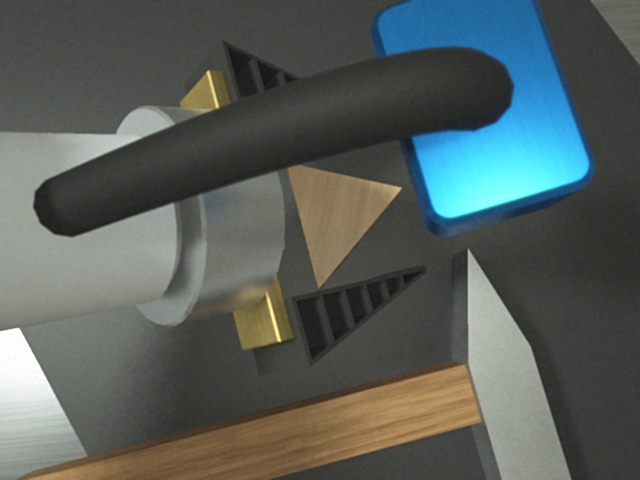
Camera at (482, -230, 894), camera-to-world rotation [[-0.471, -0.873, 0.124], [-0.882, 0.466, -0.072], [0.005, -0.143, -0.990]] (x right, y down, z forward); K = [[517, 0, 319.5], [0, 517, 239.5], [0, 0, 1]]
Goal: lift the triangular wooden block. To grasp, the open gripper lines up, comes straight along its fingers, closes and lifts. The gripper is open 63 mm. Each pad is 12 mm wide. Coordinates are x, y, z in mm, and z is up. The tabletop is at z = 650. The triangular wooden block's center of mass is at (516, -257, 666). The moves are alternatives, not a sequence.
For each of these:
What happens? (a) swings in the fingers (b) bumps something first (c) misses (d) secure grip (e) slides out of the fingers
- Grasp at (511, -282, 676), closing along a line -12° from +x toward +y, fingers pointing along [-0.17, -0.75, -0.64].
e
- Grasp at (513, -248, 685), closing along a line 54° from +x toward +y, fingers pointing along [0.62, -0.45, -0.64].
e
